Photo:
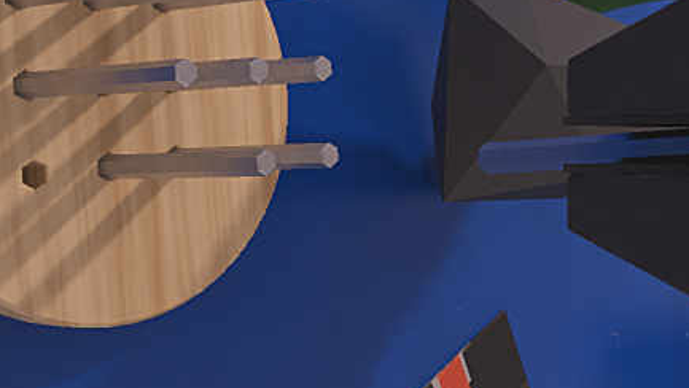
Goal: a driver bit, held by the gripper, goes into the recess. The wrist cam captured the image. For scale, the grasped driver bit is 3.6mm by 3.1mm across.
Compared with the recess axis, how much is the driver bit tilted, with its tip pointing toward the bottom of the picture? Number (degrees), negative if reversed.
2
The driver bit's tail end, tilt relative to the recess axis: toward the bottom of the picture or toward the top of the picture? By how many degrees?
Up, 2 degrees
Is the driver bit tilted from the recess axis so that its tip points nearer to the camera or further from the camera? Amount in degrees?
0 degrees
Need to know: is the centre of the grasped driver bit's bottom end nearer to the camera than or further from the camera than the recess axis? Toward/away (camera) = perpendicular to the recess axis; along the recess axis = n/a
Further
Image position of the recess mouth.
[35, 175]
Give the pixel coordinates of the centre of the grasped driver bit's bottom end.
[485, 158]
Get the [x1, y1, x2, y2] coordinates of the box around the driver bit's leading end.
[476, 143, 494, 173]
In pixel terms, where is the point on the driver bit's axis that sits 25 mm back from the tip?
[678, 146]
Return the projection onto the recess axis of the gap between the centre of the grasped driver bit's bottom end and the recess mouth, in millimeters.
70.1 mm
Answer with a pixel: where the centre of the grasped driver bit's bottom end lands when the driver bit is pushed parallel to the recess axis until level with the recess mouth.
[86, 168]
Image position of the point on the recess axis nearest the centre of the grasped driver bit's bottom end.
[441, 165]
